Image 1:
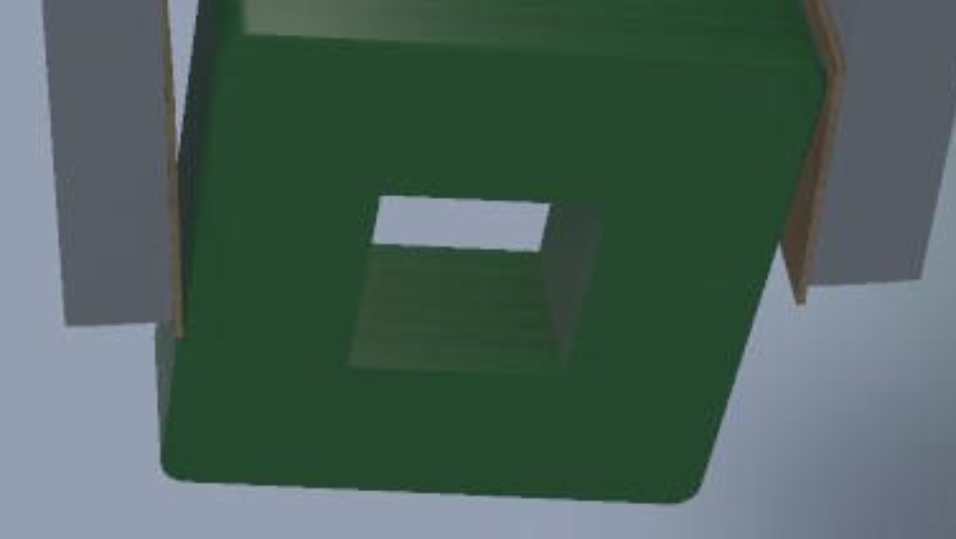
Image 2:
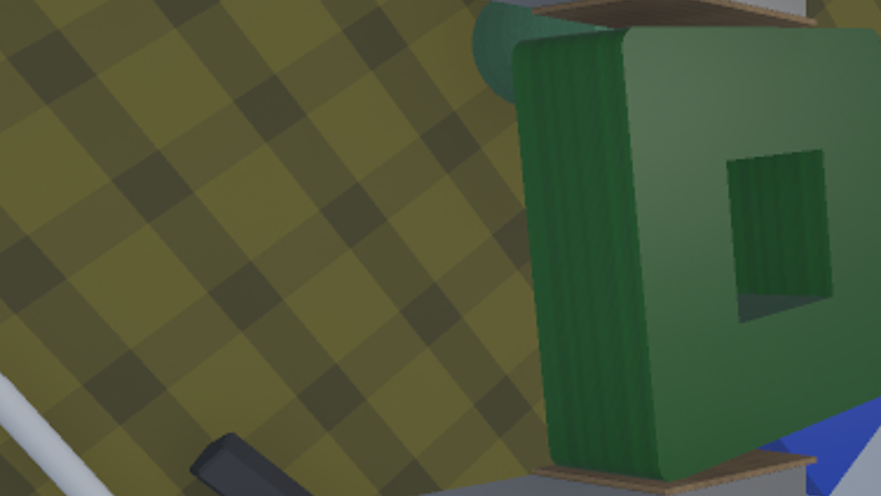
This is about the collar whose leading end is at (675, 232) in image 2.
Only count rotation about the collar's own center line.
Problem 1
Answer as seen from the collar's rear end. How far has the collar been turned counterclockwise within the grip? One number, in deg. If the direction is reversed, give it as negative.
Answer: 7.5
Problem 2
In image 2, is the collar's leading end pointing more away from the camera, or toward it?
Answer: away
